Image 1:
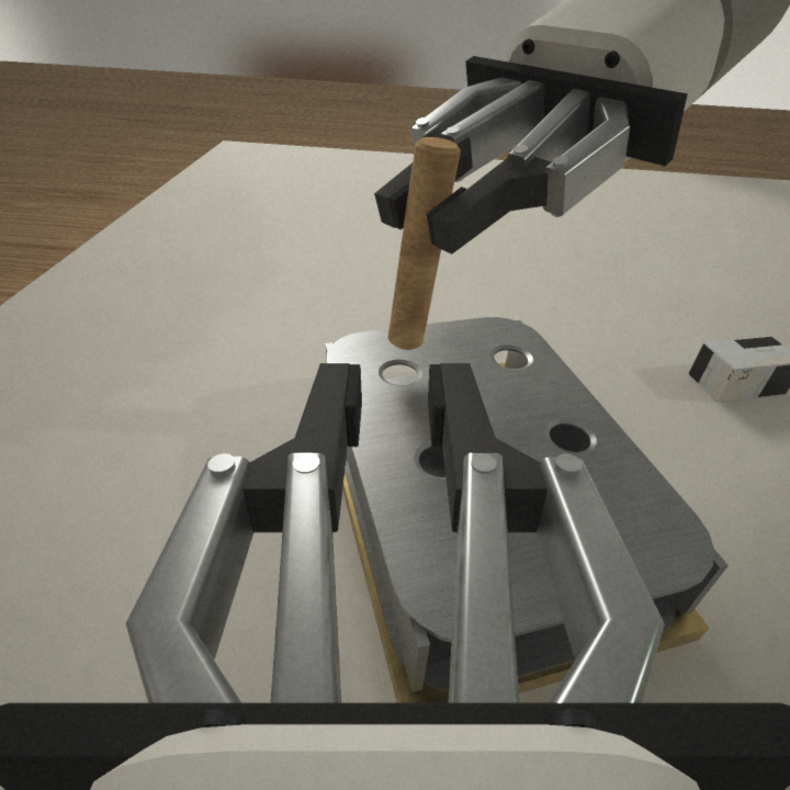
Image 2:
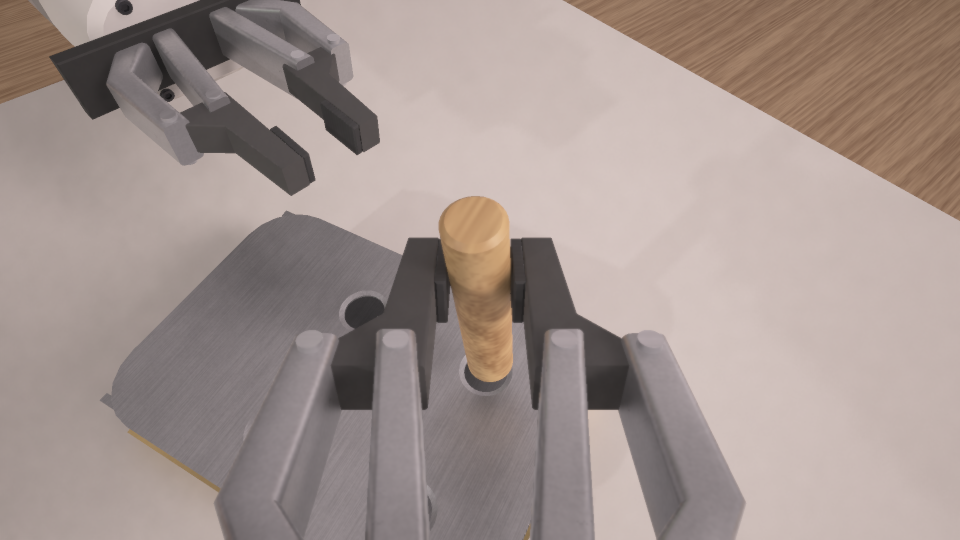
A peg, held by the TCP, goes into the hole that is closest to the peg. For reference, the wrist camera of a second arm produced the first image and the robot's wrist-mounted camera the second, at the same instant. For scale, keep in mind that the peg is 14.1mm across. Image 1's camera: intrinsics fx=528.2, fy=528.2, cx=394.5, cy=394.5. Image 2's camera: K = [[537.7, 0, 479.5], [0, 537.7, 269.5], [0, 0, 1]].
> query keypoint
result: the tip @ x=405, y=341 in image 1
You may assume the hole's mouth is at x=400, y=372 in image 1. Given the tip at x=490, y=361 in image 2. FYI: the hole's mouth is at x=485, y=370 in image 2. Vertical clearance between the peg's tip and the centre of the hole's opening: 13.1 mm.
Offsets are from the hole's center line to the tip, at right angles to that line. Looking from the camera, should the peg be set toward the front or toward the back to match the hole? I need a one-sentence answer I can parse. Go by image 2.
It should be set toward the back.
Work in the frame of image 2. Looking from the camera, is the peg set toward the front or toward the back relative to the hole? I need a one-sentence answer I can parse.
It is set toward the front.
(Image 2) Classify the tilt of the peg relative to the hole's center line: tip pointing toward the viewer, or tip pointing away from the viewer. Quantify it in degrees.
Away, 4°
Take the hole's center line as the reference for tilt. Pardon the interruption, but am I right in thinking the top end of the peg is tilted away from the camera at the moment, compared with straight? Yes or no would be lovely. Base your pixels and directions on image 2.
No
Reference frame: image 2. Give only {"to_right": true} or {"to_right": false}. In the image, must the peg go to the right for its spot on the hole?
{"to_right": false}
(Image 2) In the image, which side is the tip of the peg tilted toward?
Right
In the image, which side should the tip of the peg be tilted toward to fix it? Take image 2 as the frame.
Left
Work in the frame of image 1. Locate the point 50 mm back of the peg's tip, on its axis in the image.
x=426, y=217
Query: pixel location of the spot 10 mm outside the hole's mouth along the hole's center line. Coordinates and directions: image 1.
x=401, y=352
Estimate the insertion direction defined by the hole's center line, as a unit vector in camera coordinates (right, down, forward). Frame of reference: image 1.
[-0.04, 0.77, 0.64]
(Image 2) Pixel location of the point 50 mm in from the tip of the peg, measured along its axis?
x=480, y=280
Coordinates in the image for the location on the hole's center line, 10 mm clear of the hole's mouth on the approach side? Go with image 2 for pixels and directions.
x=486, y=357
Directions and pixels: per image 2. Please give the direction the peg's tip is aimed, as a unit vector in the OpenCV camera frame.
[0.06, 0.52, 0.85]
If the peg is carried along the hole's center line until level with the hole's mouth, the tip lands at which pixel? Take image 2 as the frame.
x=489, y=379
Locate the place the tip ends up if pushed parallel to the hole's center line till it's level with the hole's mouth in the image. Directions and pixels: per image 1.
x=403, y=367
